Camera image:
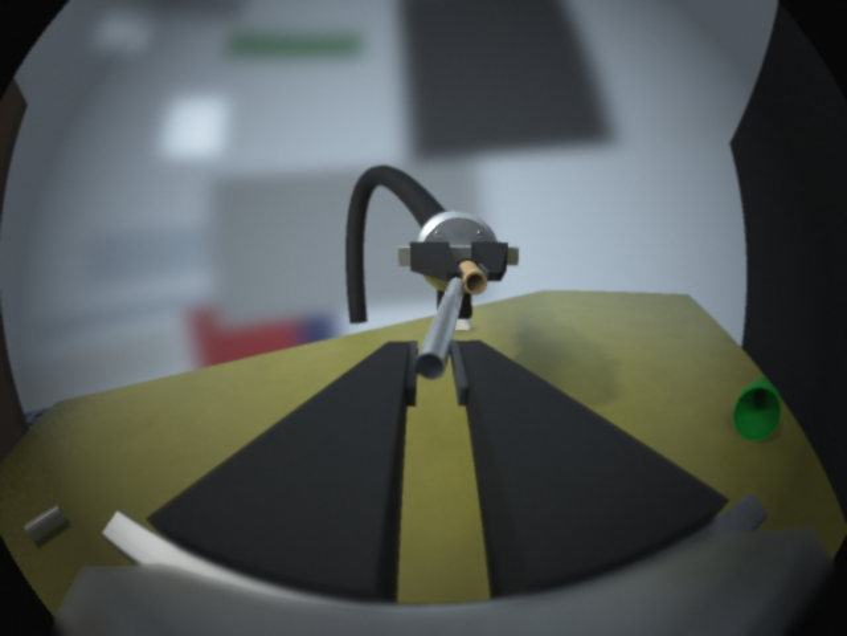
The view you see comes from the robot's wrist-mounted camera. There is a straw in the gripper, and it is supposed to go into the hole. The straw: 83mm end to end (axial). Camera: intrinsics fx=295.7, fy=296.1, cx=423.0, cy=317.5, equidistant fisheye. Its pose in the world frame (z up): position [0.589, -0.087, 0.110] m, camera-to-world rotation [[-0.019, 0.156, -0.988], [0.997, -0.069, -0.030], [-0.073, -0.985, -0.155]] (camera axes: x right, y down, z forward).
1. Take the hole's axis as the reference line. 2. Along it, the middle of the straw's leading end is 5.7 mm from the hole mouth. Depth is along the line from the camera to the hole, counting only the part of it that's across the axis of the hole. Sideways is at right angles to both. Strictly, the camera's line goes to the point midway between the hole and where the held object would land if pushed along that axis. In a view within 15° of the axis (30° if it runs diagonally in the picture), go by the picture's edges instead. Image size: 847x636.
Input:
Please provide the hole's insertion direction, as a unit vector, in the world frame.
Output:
[-0.98, 0.00, 0.21]
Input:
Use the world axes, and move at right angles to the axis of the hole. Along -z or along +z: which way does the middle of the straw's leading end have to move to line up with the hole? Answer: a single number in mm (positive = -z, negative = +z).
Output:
0.8
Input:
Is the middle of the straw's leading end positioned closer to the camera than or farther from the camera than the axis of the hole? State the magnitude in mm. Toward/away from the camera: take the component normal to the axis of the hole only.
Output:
closer, 5.4 mm
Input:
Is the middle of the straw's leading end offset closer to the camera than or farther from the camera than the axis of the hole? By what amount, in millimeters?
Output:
closer, 5.4 mm
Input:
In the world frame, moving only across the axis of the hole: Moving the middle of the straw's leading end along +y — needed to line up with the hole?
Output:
yes
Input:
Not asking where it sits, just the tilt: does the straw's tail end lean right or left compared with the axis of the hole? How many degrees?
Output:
left, 9°
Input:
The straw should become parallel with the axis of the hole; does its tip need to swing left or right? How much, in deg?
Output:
left, 9°
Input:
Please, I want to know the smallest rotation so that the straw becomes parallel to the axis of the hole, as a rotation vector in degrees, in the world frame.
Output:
[2, 1, 10]
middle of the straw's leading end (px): [456, 285]
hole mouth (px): [475, 283]
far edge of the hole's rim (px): [479, 290]
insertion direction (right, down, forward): [0.00, -0.36, 0.93]
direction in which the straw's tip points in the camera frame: [0.19, -0.36, 0.92]
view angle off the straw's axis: 15°
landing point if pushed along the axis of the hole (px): [455, 282]
